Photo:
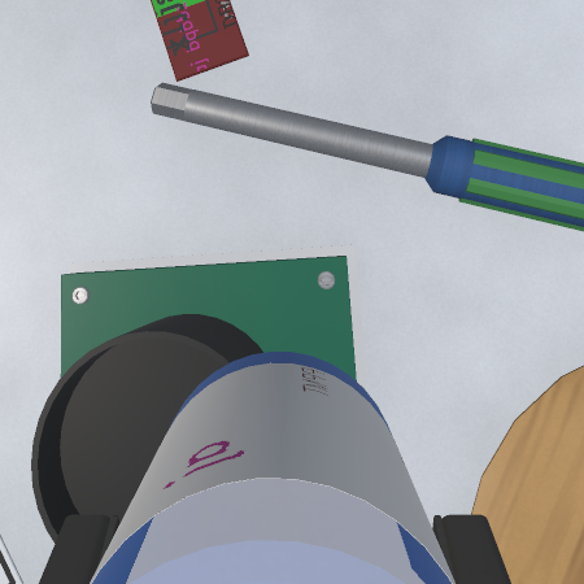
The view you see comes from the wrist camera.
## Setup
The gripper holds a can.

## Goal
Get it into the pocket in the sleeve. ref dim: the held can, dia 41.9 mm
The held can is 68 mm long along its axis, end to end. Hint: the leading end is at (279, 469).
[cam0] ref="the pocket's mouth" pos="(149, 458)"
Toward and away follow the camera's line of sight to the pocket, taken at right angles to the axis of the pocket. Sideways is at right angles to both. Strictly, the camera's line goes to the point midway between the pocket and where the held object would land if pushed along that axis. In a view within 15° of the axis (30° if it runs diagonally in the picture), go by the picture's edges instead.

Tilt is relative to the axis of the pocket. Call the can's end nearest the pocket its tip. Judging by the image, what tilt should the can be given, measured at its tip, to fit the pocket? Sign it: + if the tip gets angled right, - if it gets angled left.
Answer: 6°
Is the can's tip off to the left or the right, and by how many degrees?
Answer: The left, 6°
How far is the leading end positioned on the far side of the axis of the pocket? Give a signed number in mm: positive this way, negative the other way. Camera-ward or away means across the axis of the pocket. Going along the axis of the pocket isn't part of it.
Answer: -14.7
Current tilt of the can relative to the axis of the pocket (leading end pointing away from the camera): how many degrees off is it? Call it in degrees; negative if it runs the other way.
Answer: -1
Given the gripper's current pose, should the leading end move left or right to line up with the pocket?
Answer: Left
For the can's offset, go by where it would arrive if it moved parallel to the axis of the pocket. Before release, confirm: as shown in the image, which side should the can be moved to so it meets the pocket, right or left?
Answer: Left
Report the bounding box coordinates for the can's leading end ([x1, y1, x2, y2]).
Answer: [174, 360, 385, 583]
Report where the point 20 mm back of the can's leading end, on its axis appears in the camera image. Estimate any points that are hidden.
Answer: (277, 526)
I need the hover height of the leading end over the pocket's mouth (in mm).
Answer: 8.1
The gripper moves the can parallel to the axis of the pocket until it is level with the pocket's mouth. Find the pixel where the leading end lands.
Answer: (283, 455)
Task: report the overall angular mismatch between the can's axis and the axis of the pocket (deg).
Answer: 6
